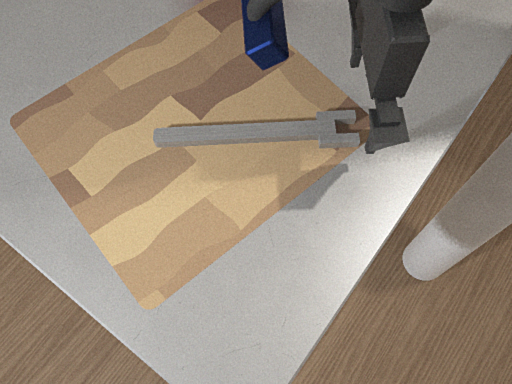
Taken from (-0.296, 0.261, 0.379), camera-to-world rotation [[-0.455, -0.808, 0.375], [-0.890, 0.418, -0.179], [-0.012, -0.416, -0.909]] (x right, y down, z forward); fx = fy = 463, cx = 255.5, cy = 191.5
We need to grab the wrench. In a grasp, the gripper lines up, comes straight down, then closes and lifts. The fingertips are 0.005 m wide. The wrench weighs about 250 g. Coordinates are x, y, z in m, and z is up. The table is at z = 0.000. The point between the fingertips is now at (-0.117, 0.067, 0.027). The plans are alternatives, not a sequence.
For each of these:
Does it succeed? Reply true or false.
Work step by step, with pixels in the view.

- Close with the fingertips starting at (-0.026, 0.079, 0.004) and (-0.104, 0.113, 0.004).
Open fingertips: (299, 57) and (307, 128)
Their height above the table: 0.004 m
Way in: a finger hits the wrench at (305, 132).
Answer: false

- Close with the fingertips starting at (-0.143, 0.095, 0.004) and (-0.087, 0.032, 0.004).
Open fingertips: (345, 152) and (370, 82)
Their height above the table: 0.004 m
Way in: clear.
The fingers overlap it by 0.006 m from their tips.
They meet a corner or a slope.
That's too steep for friction to hold.
Answer: false

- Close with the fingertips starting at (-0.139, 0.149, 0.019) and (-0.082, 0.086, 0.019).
Open fingertips: (293, 164) and (322, 89)
Their height above the table: 0.019 m
Way in: clear.
Between the pads: nothing. They close 0.010 m short of it.
Answer: false

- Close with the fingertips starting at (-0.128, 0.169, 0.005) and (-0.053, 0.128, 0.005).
Open fingertips: (266, 171) and (268, 94)
Their height above the table: 0.005 m
Way in: clear.
The fingers overlap it by 0.005 m from their tips.
Width at the pads: 0.015 m
Once gripped, the pads press on it about 5° from head-on.
Weight: about 250 g
Center of mass: (264, 132), 0.003 m horizontally from the middle of where it's gripped
The pads can hold that.
Answer: true

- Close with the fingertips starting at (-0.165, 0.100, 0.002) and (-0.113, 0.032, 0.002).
Open fingertips: (353, 173) and (384, 102)
Their height above the table: 0.002 m
Way in: clear.
Between the pads: nothing. They close 0.004 m to the side of it.
Answer: false
